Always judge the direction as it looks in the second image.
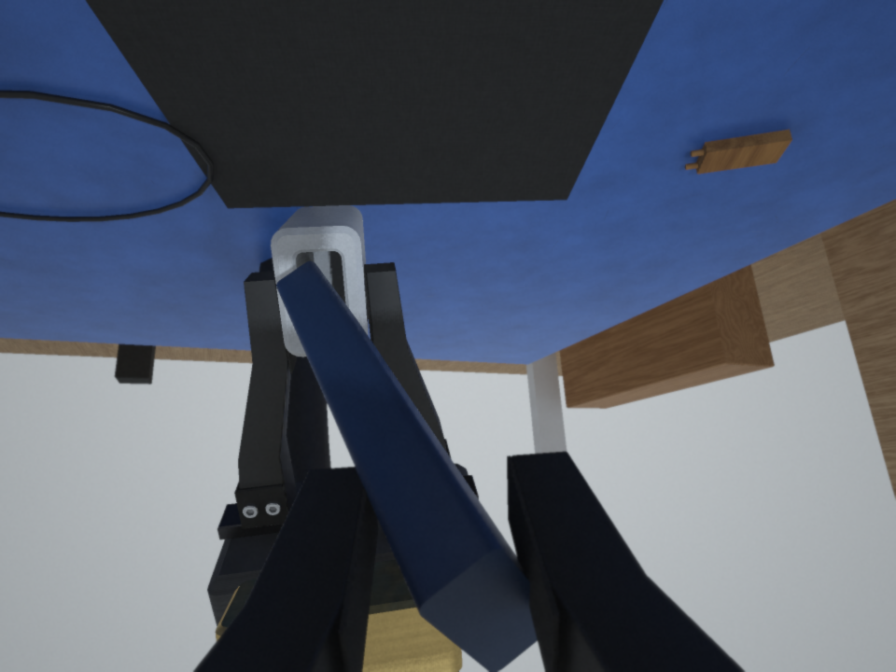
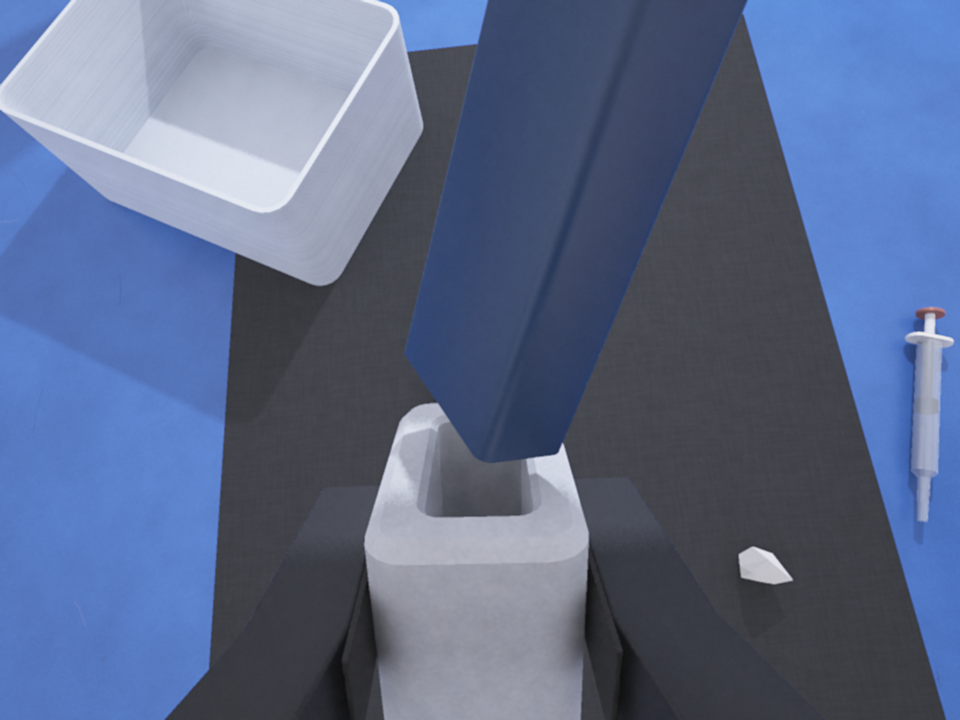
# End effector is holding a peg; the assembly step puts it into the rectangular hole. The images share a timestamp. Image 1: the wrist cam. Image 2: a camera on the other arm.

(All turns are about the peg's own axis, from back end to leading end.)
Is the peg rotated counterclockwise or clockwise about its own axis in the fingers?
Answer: counterclockwise
